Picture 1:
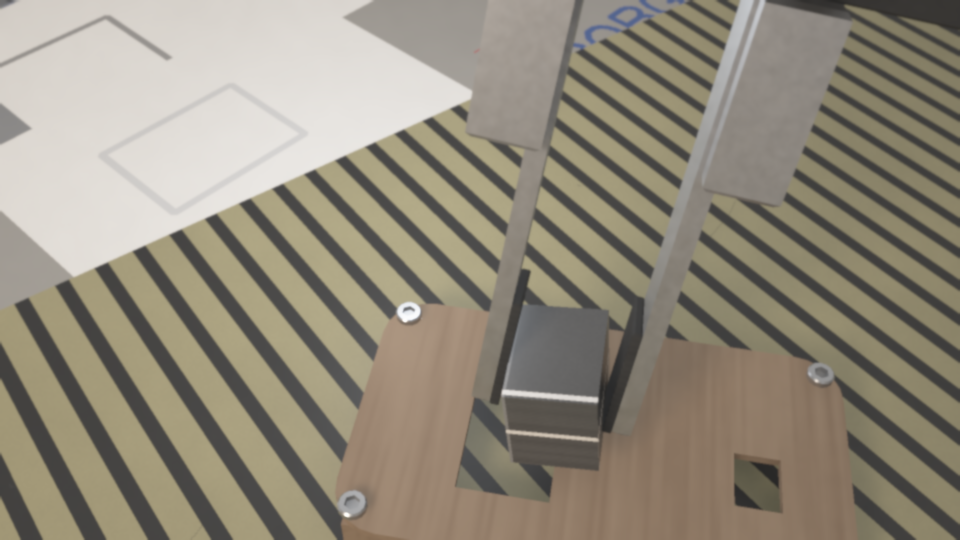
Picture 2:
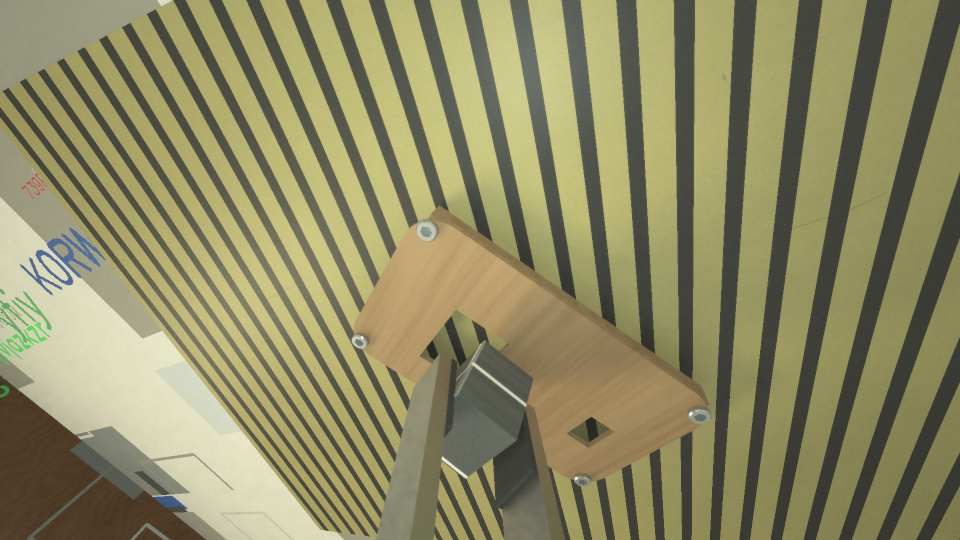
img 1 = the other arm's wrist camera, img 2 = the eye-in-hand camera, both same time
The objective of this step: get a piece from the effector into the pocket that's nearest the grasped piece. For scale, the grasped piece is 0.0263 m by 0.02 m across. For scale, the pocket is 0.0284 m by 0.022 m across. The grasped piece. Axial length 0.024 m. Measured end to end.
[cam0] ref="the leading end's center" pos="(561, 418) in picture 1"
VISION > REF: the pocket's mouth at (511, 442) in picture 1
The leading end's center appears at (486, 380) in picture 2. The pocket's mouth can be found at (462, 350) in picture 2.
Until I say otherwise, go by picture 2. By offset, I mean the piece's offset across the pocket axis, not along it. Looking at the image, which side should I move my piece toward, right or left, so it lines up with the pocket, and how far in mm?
Left, 11.4 mm
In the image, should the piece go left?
Yes
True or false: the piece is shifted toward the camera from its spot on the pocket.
False
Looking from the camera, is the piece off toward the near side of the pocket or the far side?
Far side
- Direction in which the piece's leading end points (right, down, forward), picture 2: [0.31, -0.39, 0.87]
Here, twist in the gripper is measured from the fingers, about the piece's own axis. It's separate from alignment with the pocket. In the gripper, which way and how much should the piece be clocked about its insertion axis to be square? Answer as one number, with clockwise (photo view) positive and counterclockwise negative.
2°
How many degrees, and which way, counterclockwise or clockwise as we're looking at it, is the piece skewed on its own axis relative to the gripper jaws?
2 degrees counterclockwise
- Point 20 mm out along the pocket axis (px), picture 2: (445, 393)
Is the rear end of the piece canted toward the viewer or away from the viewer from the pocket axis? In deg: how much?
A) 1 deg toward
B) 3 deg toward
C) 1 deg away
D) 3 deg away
B
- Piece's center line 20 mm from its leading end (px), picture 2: (466, 426)
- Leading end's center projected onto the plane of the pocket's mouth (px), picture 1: (558, 439)
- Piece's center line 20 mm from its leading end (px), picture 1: (557, 364)
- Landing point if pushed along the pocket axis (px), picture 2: (491, 362)
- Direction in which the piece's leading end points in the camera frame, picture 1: [0.10, 0.70, 0.70]
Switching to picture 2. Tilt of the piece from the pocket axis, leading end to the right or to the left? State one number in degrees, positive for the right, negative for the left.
7
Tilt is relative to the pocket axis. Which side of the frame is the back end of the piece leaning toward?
Left
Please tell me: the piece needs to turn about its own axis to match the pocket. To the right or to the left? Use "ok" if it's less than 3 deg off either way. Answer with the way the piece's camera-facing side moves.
ok
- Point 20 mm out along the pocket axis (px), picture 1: (515, 394)
